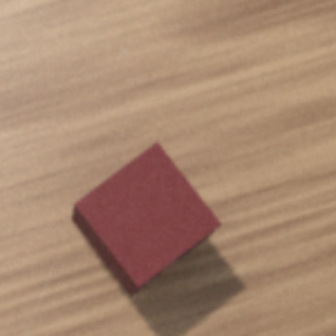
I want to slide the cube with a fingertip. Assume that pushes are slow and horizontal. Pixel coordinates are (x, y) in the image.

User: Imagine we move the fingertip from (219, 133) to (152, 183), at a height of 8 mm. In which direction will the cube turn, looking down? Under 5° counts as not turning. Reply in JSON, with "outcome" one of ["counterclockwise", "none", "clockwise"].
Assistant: {"outcome": "counterclockwise"}
